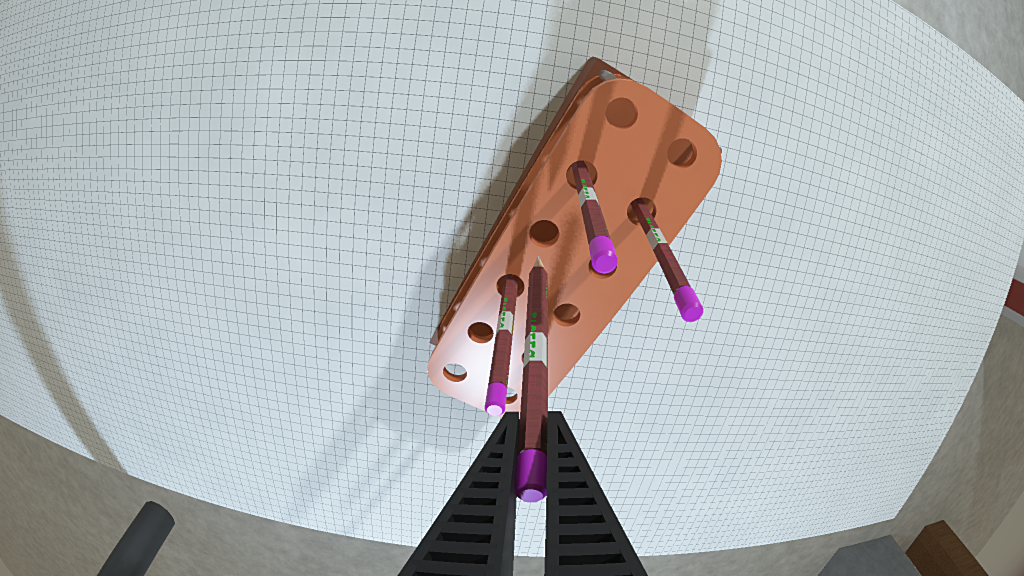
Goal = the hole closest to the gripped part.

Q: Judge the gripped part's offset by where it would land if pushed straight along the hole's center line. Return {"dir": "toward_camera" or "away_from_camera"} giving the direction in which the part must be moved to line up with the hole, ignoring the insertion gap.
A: {"dir": "toward_camera"}

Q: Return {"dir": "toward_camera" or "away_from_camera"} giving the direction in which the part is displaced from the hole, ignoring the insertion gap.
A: {"dir": "away_from_camera"}

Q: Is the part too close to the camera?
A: No.

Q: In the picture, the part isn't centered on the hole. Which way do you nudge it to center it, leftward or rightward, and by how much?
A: Rightward, 2.4 mm

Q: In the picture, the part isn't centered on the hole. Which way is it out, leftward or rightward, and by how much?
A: Leftward, 2.4 mm
